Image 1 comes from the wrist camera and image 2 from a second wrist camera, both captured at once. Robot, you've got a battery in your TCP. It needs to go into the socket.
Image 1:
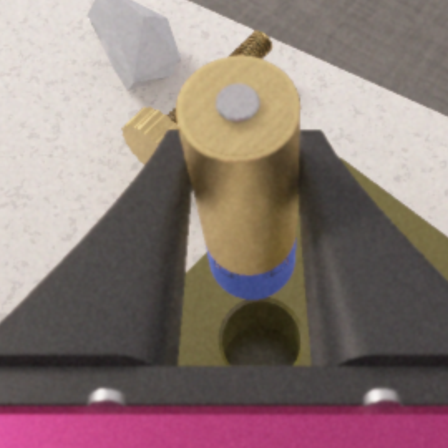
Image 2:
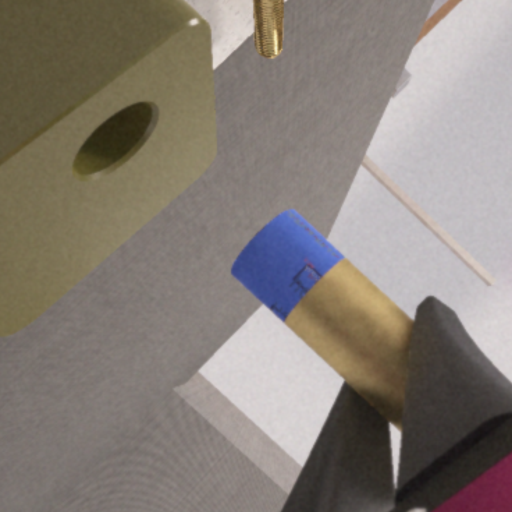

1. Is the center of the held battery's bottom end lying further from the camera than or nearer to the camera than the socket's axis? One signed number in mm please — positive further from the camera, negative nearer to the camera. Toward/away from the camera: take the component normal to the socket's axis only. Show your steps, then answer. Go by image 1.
Image 1: tip at (252, 257), socket at (261, 338)
Image 2: tip at (262, 241), socket at (117, 142)
Let g be the gap along the axis, d the offset away from image 1's camera, and s the offset to the right in image 1
s ≈ -3.1 mm
In image 1 it looks 18.5 mm out along the axis: 0.32 g + 0.95 d + 0.02 s = 18.5
In image 2 it looks 36.5 mm out along the axis: 0.93 g + 0.33 d + 0.19 s = 36.5
Solving: g = 37.4 mm, d = 6.9 mm
Answer: 6.9

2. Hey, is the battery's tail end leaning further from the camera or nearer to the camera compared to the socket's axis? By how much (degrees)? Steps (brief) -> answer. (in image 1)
If it were straight, the battery would be seen about 24° from end-on
It's seen about 21° from end-on
Its tail end leans 24 - 21 = 3° nearer to the camera, so its tip points further from the camera
Answer: Nearer, 3°

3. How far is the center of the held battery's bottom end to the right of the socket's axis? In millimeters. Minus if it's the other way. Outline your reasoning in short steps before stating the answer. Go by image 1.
Tip at (252, 257), socket at (261, 338)
Gap along the axis ≈ 37.6 mm
Pushed straight in, it lands at (251, 313)
Its miss has a component of 10.9 px to the left
Scale that way ≈ 3.56 px/mm
Offset = 10.9 / 3.56 = 3.1 mm
Answer: -3.1
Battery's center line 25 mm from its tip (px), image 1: (248, 215)
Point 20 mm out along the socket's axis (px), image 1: (262, 312)
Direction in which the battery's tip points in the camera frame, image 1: [0.04, 0.59, 0.81]
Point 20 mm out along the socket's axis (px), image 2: (184, 204)
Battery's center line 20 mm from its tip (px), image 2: (324, 298)
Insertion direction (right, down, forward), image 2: [-0.72, -0.69, -0.05]
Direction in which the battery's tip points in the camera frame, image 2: [-0.73, -0.68, 0.03]
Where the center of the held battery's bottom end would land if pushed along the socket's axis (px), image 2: (143, 129)

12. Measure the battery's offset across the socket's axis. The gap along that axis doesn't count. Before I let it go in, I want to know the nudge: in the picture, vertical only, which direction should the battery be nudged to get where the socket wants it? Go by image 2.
Down

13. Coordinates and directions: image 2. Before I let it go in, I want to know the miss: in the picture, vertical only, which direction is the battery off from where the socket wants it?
Up
